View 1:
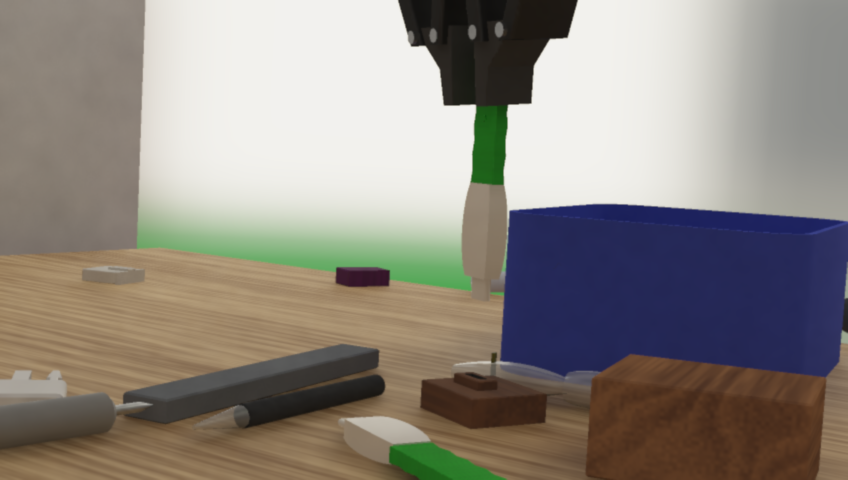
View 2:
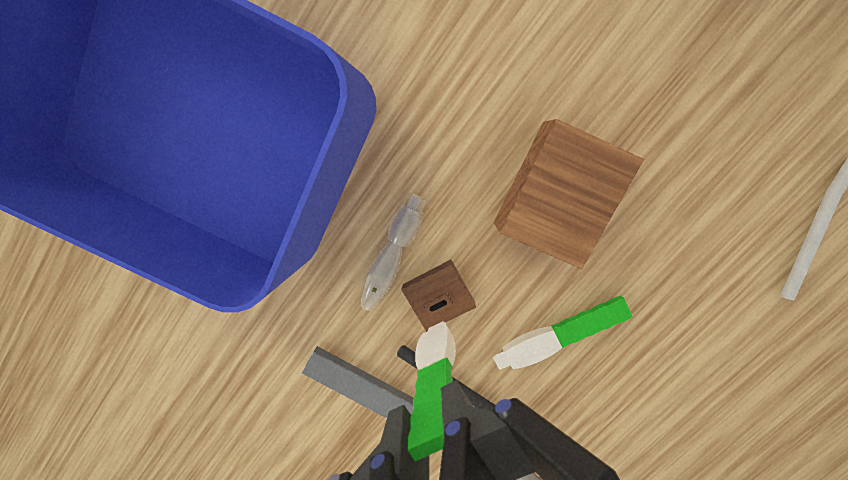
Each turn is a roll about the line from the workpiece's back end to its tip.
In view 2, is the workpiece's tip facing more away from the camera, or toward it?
away

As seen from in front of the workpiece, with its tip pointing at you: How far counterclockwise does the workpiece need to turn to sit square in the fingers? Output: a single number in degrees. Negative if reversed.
0
